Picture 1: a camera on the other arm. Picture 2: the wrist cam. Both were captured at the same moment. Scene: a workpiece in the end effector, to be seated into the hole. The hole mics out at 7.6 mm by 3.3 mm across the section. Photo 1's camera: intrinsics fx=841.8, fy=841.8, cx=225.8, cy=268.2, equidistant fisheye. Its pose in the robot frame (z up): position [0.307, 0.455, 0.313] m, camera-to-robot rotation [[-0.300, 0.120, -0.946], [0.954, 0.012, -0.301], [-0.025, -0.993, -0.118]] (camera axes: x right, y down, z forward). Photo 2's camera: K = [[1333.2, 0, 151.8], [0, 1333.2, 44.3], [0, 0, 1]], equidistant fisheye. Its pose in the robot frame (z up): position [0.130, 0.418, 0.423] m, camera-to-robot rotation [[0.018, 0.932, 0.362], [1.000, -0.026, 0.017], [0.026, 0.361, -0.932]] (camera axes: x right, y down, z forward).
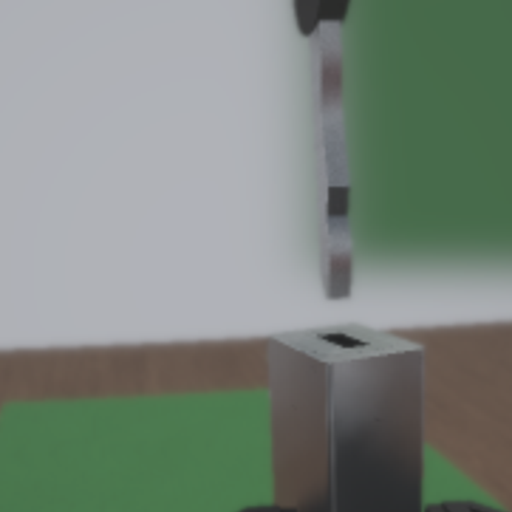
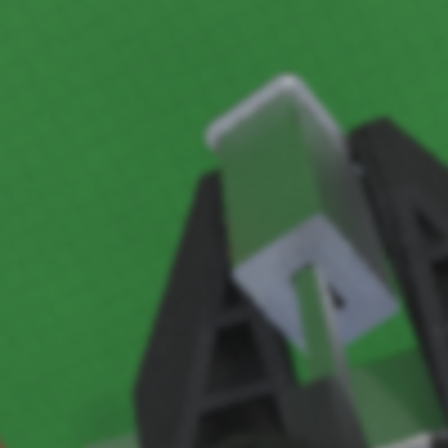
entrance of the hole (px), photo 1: (342, 340)
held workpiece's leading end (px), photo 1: (338, 299)
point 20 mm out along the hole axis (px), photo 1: (337, 167)
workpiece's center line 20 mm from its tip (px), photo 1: (330, 133)
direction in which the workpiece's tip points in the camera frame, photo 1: [0.04, 1.00, -0.01]
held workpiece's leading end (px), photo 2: (313, 284)
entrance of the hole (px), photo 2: (317, 291)
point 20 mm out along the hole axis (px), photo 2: (339, 396)
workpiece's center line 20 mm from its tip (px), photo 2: (330, 369)
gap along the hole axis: 4.3 mm
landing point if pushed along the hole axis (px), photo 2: (309, 264)
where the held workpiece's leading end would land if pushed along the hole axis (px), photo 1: (338, 333)
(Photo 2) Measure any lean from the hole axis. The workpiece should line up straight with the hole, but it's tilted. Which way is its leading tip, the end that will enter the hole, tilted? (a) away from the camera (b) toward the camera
a
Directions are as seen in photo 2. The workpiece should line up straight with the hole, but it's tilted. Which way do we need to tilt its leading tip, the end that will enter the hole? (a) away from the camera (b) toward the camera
b
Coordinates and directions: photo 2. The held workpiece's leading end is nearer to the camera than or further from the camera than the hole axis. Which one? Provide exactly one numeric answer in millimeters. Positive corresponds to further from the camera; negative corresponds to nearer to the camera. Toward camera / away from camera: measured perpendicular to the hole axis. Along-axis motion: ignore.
-3.8
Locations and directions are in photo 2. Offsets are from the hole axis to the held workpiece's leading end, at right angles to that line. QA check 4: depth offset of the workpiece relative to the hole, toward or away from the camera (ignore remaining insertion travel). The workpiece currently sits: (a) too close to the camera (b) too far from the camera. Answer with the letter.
a
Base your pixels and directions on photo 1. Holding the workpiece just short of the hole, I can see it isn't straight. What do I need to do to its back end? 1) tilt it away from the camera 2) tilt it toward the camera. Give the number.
2
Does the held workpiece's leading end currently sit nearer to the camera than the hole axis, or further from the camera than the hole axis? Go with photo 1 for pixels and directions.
further
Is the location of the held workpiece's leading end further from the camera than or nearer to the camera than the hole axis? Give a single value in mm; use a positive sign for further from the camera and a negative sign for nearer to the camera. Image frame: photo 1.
3.8
